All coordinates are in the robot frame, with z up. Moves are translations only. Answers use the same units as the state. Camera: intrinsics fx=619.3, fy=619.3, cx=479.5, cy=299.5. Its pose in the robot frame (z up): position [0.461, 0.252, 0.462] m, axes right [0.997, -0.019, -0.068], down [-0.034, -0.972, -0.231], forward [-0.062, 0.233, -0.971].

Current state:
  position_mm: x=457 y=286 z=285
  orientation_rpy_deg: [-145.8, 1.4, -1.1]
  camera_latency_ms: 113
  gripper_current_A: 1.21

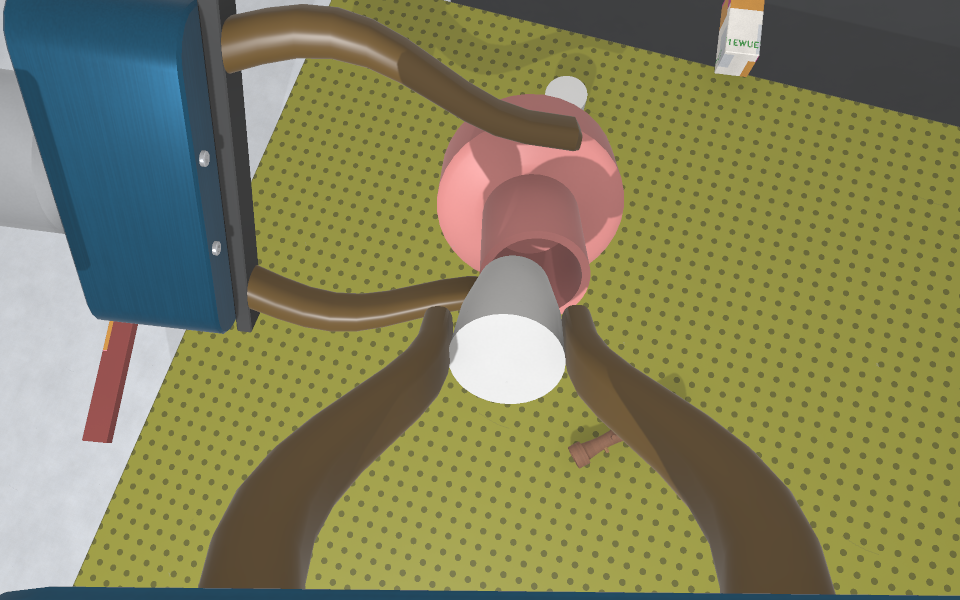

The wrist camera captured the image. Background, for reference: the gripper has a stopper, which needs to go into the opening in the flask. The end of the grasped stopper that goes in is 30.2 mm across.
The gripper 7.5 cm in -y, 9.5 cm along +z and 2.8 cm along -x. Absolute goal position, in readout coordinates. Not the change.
x=429 y=211 z=380
